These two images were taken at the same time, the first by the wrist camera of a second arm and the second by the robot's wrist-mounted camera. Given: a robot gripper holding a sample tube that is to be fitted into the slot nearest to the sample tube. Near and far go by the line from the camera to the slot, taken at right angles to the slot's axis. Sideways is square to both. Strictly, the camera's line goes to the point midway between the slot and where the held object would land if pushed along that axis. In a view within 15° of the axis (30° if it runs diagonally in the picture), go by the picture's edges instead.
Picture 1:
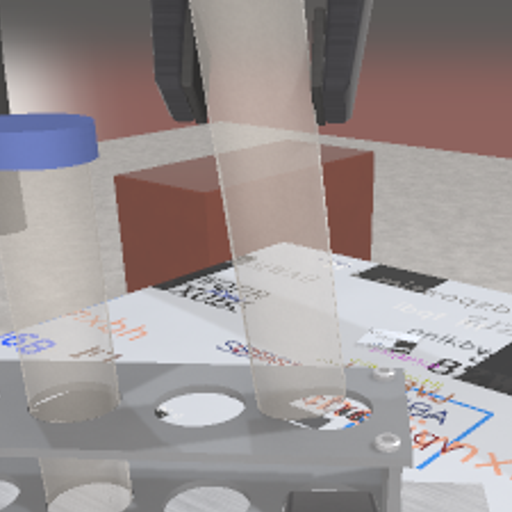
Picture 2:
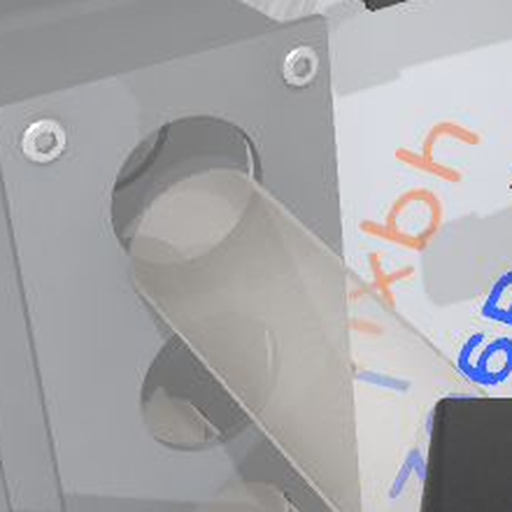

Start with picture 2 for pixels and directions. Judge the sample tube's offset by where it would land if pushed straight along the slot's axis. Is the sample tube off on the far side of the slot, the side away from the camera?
Yes

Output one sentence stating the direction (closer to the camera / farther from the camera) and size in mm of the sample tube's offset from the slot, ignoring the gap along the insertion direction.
The sample tube is 5 mm farther from the camera.

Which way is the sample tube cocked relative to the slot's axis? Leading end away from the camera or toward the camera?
toward

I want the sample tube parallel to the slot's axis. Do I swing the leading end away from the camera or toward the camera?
away

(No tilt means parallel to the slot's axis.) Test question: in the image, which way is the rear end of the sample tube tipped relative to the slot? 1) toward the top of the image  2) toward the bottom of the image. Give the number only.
2
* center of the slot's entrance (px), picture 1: (326, 407)
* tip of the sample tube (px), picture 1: (302, 401)
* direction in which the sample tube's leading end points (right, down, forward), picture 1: [0.12, 0.86, 0.49]
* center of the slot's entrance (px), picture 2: (188, 194)
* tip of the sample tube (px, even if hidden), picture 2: (198, 235)
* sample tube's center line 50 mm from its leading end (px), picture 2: (403, 444)
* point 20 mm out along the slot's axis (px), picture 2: (261, 251)
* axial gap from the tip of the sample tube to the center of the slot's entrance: 1 mm
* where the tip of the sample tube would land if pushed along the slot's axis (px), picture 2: (193, 231)
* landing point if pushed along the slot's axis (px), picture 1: (302, 406)

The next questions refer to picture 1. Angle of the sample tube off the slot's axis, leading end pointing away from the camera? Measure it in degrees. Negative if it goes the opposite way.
-1

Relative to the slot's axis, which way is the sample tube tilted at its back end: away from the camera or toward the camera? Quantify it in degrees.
away, 1 degree
